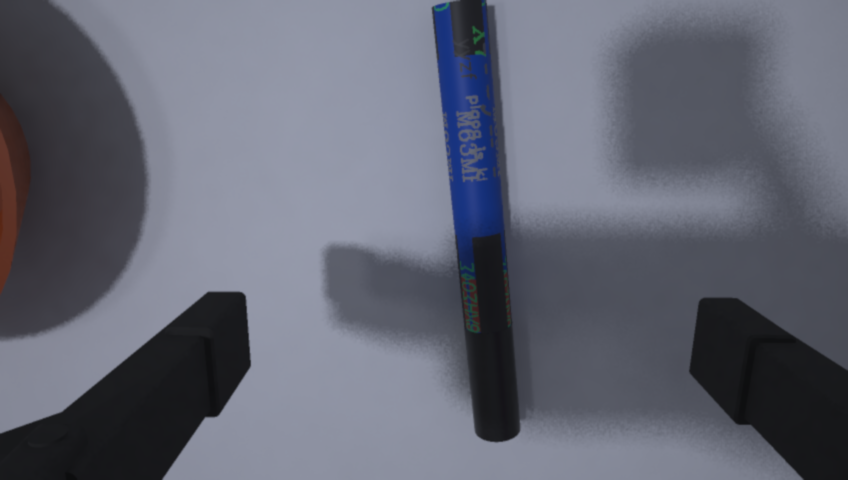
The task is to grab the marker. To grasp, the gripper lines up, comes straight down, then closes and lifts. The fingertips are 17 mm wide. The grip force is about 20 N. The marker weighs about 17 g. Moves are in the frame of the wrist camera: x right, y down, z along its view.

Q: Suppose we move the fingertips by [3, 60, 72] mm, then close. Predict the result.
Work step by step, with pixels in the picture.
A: Open fingertips: [318, 464] and [608, 468]
Their height above the table: 6 mm
Way in: clear.
Between the pads: nothing. They close 8 mm to the side of it.
Answer: The fingers miss it, and close on air.

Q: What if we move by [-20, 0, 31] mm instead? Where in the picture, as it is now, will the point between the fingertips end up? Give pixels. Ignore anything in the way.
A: [392, 316]

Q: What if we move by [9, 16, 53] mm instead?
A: [485, 356]

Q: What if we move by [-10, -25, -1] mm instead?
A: [426, 227]

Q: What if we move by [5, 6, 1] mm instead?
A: [490, 358]

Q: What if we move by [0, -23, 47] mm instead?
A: [458, 237]

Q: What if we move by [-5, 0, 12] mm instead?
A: [445, 325]
